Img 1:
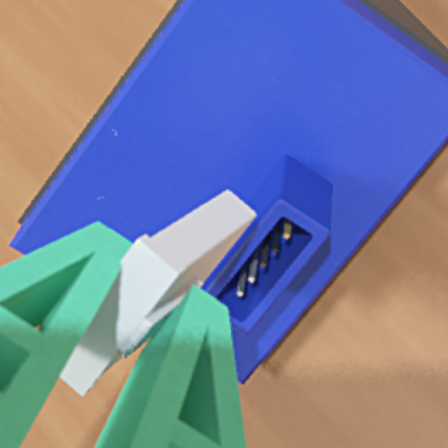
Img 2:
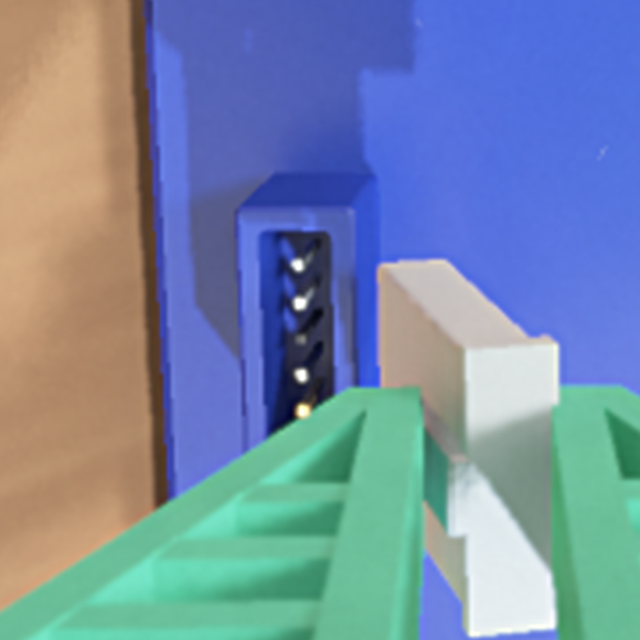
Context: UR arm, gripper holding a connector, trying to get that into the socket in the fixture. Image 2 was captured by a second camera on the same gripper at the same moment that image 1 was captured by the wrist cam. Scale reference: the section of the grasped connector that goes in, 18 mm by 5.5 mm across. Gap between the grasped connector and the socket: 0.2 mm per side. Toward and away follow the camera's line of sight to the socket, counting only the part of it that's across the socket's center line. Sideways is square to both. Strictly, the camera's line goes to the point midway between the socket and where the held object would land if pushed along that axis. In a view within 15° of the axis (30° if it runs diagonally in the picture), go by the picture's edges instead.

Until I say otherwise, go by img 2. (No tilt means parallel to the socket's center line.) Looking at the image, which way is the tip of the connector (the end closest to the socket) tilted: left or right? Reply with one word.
left
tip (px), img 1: (205, 248)
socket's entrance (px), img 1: (262, 270)
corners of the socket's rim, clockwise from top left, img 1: (282, 214), (314, 235), (242, 323), (210, 304)
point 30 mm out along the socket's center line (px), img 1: (242, 395)
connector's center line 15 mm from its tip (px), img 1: (161, 281)
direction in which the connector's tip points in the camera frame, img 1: [0.18, -0.12, 0.98]
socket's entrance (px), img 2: (298, 343)
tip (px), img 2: (414, 374)
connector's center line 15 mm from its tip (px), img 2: (460, 430)
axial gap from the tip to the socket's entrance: 5.5 mm
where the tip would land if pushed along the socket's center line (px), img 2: (421, 357)
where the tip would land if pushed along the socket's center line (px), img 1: (210, 230)
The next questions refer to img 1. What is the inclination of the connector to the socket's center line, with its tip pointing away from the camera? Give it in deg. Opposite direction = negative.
9
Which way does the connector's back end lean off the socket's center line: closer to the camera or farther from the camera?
closer
